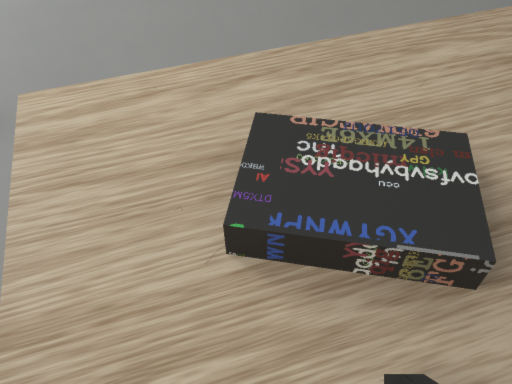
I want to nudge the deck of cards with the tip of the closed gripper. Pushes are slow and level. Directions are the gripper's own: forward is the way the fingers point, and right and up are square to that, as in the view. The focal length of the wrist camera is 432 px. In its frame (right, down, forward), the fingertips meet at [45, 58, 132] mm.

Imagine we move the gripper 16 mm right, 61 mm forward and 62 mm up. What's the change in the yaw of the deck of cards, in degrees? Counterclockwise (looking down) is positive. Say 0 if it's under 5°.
33
